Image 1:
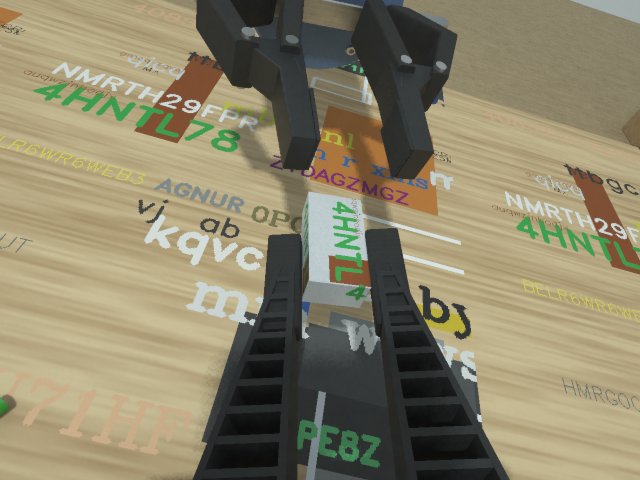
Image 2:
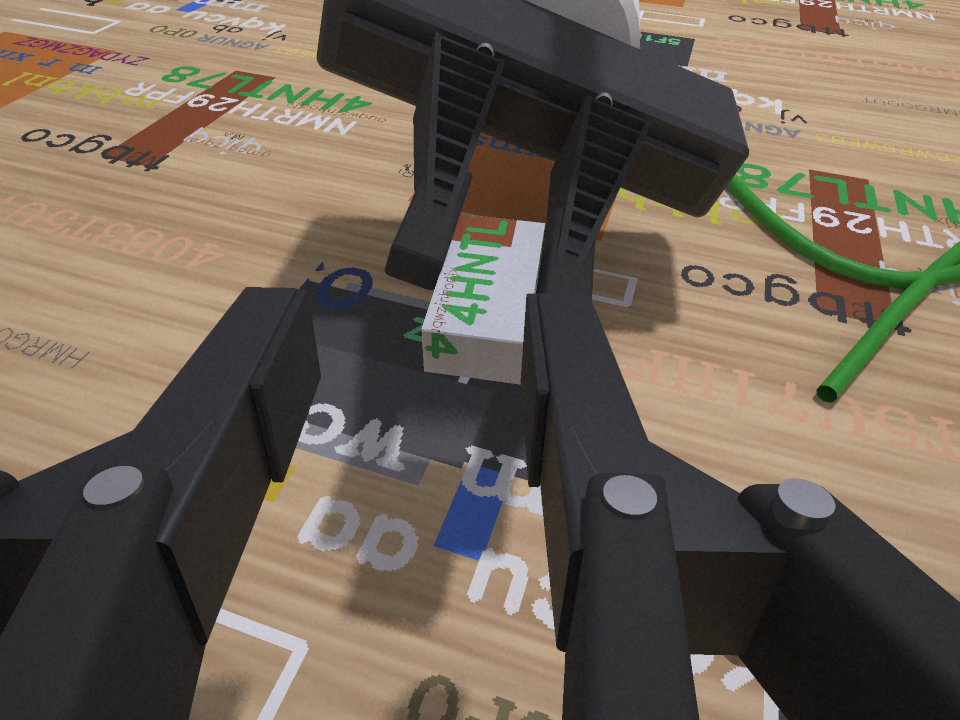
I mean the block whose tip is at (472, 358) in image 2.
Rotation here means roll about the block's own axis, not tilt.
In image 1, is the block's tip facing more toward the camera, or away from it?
Away

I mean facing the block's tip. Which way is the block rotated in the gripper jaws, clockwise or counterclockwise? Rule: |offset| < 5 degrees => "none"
Counterclockwise
